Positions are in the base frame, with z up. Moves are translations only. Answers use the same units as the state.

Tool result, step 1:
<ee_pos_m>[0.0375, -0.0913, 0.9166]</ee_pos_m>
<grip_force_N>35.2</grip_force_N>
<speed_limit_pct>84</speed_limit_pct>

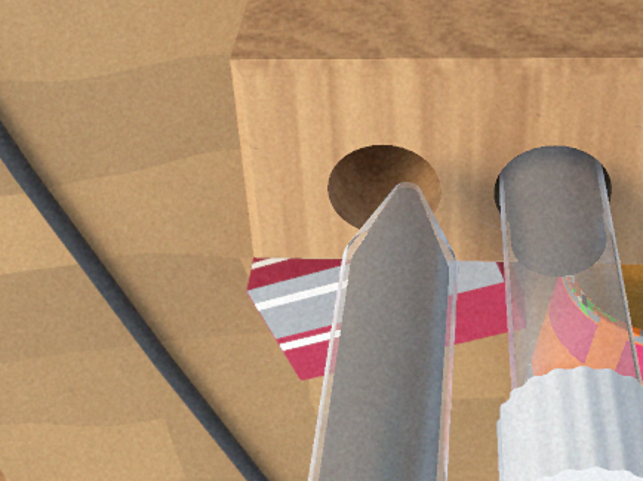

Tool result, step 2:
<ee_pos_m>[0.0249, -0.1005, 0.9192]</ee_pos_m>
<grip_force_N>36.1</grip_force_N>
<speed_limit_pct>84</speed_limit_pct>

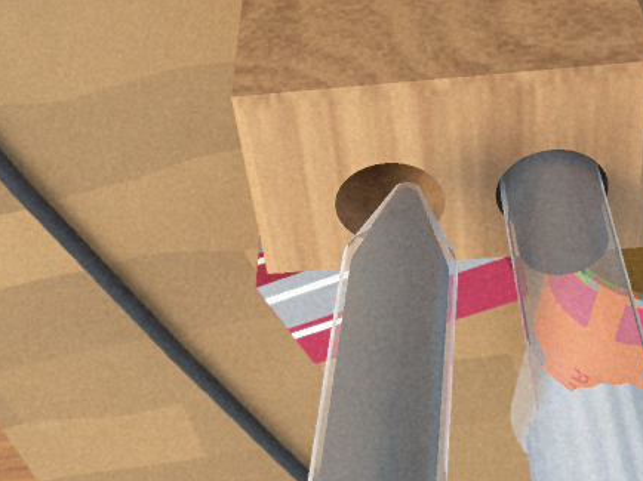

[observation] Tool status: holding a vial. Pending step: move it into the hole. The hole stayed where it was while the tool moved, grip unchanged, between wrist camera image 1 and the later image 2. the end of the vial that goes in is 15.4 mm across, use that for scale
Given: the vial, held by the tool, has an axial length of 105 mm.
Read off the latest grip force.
36.1 N
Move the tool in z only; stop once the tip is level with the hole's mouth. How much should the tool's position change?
[0.0000, 0.0000, -0.0104]
